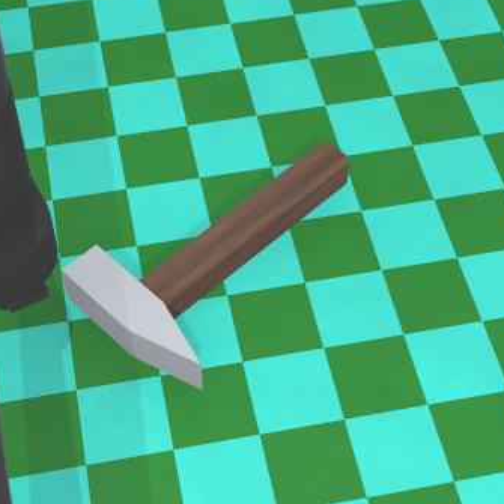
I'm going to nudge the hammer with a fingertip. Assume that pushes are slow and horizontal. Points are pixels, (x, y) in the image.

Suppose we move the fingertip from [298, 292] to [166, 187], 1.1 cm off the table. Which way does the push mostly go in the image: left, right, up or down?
left

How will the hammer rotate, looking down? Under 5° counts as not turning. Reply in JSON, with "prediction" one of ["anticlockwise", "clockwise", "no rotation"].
{"prediction": "anticlockwise"}
